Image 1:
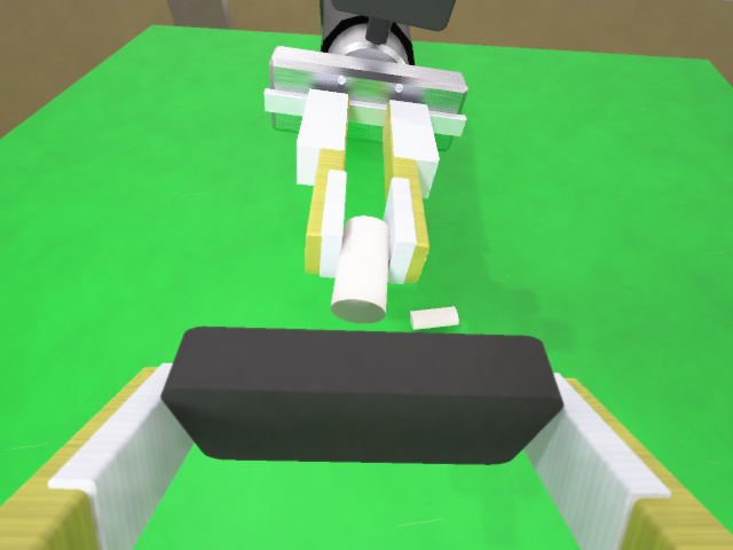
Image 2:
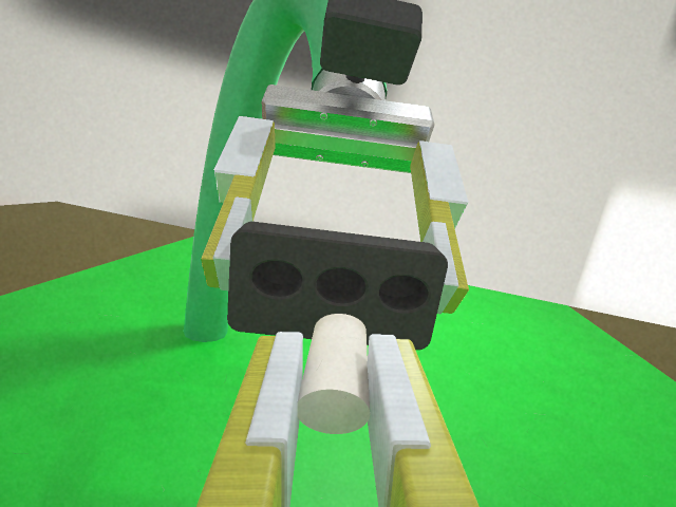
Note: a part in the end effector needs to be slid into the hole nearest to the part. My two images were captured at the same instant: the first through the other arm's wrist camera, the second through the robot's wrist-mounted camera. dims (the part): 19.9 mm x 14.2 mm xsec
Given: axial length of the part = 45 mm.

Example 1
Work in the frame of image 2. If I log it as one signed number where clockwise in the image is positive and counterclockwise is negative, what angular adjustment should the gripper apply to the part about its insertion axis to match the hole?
5.0°
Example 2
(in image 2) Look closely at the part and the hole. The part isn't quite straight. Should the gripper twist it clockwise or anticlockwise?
clockwise
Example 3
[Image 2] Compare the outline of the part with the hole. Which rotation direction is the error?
Counterclockwise
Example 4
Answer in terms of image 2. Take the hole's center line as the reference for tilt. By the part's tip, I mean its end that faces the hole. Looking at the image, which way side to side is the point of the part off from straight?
Right
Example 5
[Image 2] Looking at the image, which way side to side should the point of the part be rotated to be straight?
Left
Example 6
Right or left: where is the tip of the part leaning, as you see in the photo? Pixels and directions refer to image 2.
right
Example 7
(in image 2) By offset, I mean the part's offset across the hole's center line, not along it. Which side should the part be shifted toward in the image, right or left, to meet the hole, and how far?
Right, 1.4 mm
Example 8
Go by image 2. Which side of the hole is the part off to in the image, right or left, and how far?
Left, 1.4 mm
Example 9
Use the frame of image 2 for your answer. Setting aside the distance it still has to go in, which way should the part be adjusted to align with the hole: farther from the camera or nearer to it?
Nearer
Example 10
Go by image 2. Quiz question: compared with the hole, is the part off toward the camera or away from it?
Away from it
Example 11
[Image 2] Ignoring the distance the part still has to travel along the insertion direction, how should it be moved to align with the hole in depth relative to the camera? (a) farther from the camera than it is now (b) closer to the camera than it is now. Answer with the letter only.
b
